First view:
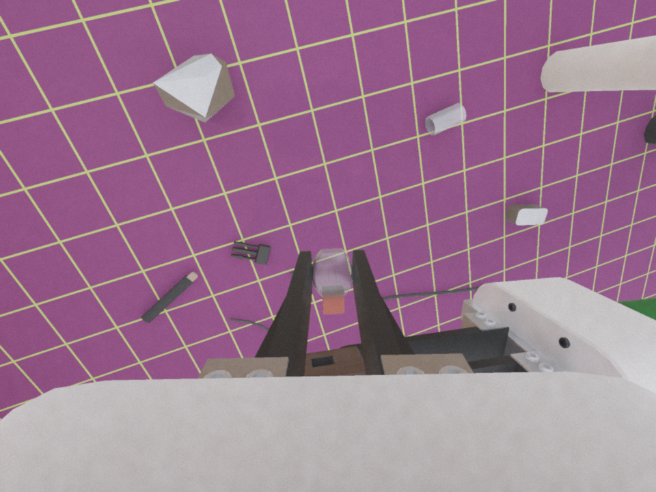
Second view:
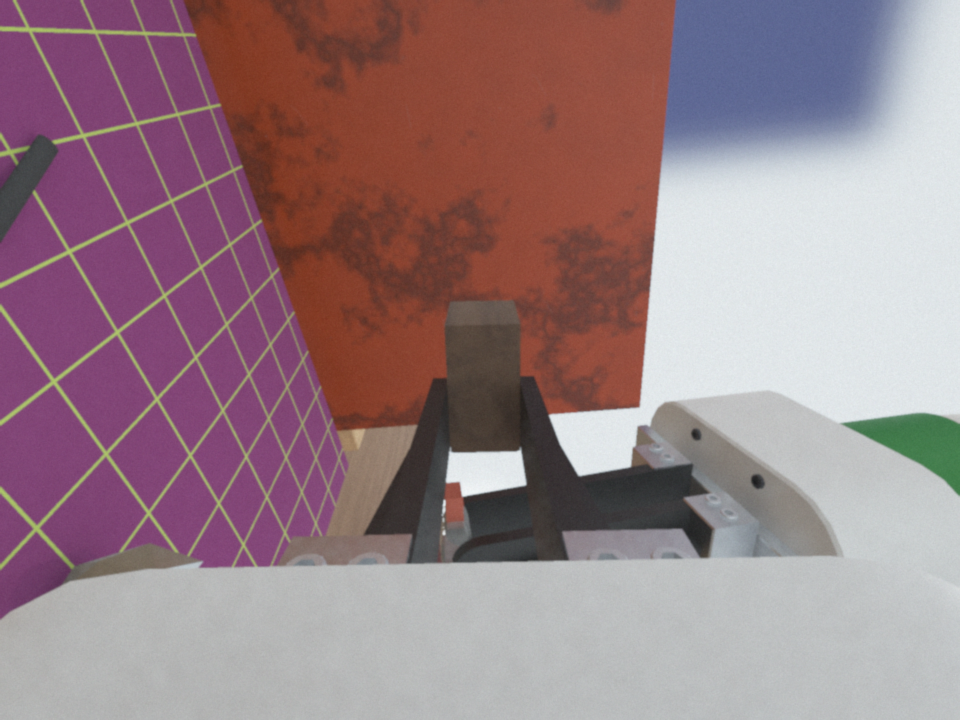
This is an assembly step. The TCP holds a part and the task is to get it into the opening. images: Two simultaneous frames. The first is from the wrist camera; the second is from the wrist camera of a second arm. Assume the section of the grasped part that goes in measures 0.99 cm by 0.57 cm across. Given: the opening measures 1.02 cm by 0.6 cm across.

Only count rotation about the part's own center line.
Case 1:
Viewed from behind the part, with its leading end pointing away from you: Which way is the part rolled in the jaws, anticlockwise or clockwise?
Anticlockwise
